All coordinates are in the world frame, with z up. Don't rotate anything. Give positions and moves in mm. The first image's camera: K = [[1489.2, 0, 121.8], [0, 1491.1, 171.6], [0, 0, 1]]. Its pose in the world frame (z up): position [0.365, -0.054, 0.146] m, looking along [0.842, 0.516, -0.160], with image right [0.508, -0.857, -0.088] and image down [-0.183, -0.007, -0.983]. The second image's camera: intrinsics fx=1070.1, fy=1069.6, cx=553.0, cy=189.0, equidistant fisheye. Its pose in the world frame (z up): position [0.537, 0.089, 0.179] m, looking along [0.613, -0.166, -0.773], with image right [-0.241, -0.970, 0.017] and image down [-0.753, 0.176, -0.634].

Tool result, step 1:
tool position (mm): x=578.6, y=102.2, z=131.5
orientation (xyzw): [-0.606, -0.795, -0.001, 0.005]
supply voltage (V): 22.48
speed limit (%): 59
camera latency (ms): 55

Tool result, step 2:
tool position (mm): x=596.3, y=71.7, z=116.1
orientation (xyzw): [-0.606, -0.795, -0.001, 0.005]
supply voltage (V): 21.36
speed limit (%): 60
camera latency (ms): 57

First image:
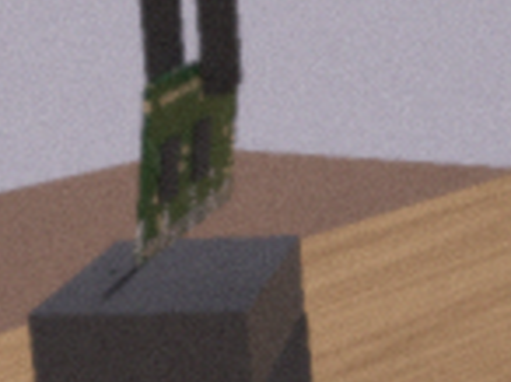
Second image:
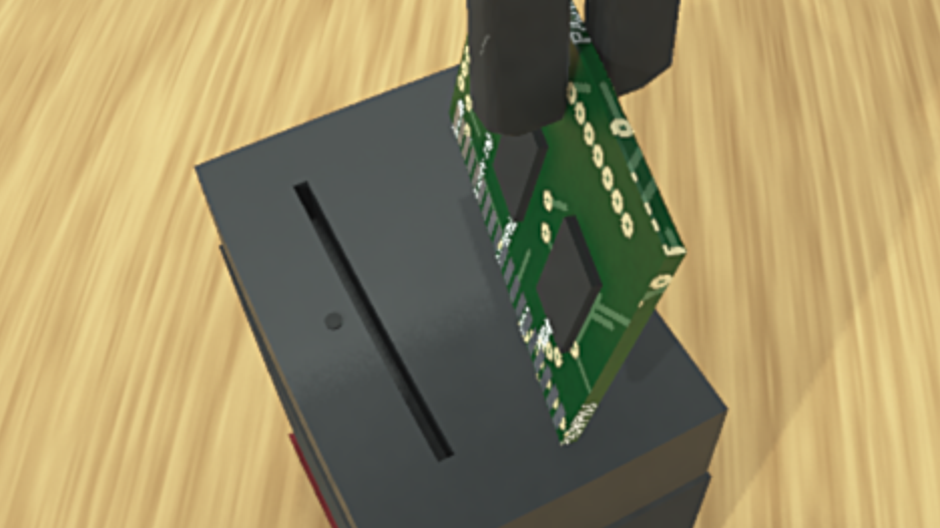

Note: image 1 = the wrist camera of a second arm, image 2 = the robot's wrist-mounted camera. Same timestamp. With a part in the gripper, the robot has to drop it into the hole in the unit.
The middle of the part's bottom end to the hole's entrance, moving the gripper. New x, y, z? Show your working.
Now at x=596.3, y=71.7, z=116.1
Move by x=4.3, y=15.1, z=-9.6
x: 596.3 + 4.3 = 600.6
y: 71.7 + 15.1 = 86.8
z: 116.1 - 9.6 = 106.5
=> x=600.6, y=86.8, z=106.5
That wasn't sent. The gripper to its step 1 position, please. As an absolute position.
x=578.6, y=102.2, z=131.5
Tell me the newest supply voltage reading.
21.36 V
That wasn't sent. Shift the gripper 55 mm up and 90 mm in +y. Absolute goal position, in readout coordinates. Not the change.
x=596.3, y=161.7, z=171.1
